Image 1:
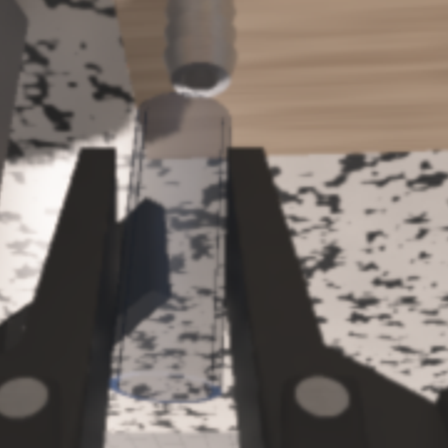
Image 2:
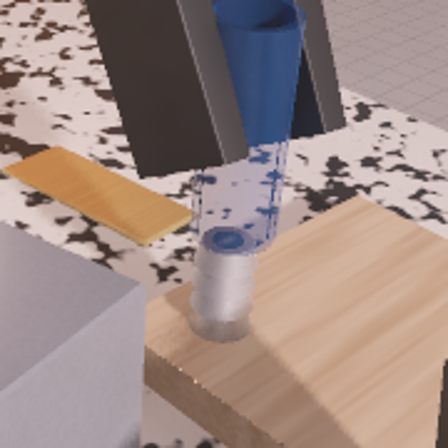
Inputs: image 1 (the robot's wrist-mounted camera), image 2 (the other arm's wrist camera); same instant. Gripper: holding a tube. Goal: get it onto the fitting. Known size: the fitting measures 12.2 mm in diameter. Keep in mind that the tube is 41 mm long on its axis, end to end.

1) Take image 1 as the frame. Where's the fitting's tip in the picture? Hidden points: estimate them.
[200, 80]
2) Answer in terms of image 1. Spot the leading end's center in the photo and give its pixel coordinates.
[184, 116]
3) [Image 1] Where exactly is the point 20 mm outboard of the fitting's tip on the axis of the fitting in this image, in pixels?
[200, 191]
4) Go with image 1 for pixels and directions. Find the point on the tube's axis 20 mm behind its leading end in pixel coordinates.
[175, 235]
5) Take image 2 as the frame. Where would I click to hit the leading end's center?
[233, 231]
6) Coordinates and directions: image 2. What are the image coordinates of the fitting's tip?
[228, 239]
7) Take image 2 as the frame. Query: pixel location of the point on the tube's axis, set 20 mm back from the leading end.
[243, 133]
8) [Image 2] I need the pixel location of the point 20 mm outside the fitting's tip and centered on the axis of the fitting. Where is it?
[237, 142]
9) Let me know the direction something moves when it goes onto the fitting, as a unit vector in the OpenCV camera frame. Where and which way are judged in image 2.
[-0.07, 0.85, 0.52]
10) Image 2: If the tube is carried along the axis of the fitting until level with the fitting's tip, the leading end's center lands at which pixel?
[230, 253]
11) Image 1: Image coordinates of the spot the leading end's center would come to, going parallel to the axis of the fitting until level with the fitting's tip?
[184, 93]
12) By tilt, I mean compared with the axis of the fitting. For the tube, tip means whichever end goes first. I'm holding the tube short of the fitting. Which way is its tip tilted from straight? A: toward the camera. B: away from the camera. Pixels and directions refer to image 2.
B
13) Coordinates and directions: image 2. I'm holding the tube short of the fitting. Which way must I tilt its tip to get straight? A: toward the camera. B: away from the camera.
A
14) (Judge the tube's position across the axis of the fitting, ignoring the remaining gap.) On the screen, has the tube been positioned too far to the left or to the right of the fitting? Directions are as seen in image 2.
It has been positioned too far to the right.
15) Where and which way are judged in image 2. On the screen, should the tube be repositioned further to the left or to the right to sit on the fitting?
It should be repositioned further to the left.
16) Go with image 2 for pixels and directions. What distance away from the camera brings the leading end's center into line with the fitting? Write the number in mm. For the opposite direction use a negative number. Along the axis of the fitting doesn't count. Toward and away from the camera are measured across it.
4
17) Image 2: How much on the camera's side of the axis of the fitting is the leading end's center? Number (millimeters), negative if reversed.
4
